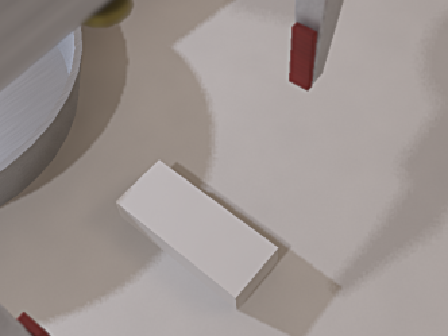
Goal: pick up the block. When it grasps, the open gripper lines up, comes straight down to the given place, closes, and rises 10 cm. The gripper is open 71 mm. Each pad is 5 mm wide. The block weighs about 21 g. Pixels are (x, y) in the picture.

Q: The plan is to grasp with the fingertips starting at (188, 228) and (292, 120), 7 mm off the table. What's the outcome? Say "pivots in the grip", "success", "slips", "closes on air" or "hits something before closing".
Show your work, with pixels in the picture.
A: Way in: a finger hits the block at (188, 227).
Answer: hits something before closing
